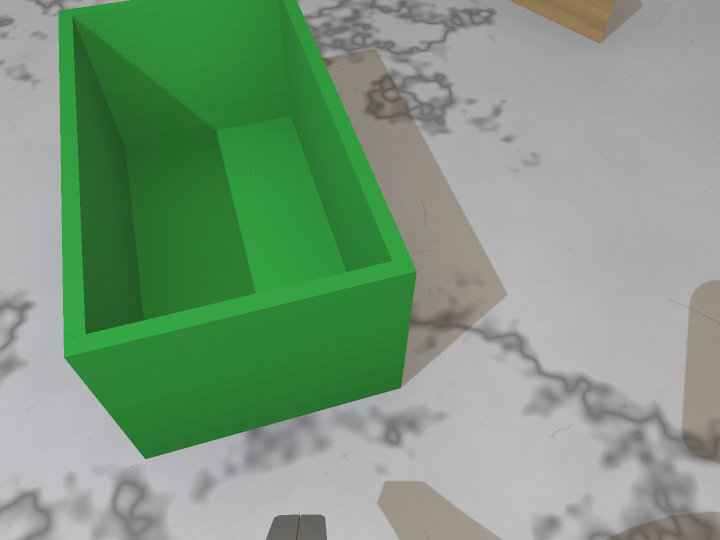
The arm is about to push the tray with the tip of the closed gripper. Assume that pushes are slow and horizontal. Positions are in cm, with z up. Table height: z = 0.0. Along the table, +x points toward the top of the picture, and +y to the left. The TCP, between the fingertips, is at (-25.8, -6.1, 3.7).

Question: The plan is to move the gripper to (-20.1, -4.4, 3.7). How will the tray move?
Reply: It slides along with almost no turn.
